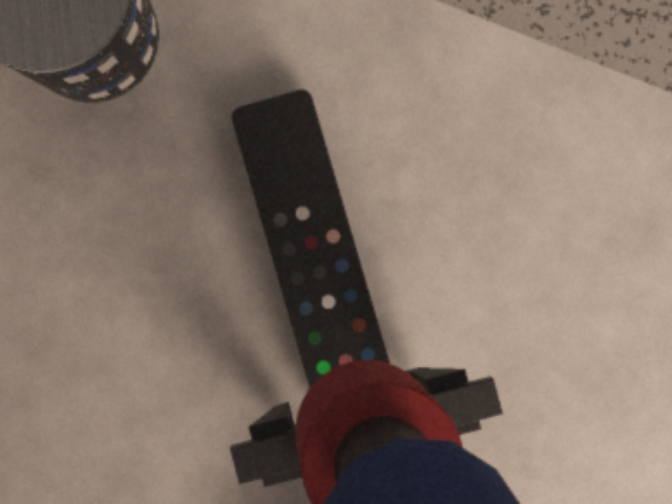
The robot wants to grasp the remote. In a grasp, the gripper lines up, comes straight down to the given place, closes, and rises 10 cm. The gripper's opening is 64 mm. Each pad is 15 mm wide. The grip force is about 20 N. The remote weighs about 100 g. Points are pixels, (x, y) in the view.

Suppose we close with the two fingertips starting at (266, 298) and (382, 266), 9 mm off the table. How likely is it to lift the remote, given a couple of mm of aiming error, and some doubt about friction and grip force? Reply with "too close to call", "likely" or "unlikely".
likely
